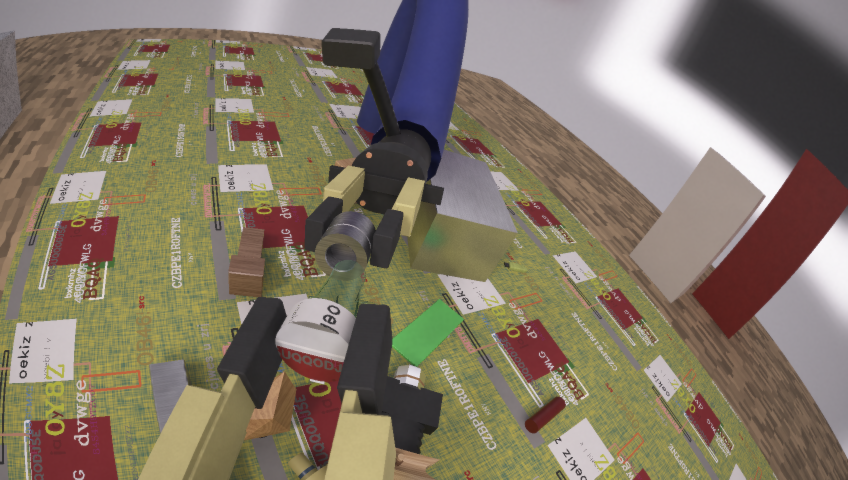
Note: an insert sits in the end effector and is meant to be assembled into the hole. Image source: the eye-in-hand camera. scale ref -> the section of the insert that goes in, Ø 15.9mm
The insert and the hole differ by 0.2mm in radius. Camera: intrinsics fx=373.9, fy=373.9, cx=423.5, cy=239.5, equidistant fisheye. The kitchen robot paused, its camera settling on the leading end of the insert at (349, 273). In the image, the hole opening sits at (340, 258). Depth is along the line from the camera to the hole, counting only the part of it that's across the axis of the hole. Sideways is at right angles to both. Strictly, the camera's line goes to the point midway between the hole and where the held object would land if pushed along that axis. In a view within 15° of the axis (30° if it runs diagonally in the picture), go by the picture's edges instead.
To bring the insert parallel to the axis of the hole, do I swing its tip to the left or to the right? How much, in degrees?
Left, 1°

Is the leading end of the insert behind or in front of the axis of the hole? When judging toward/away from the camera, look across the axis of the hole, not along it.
In front

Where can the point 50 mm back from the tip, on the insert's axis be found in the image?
(317, 345)

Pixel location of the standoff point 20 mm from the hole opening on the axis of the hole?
(330, 278)

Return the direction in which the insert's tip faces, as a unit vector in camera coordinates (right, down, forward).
[0.08, -0.46, 0.89]

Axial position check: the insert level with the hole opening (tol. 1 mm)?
No

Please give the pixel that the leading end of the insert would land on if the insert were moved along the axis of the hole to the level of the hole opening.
(358, 253)
